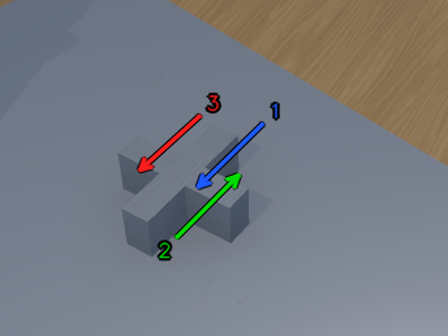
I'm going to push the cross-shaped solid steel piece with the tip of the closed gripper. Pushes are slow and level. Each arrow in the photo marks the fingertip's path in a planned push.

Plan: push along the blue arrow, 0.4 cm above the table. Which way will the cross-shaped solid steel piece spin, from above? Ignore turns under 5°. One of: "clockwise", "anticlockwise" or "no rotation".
no rotation
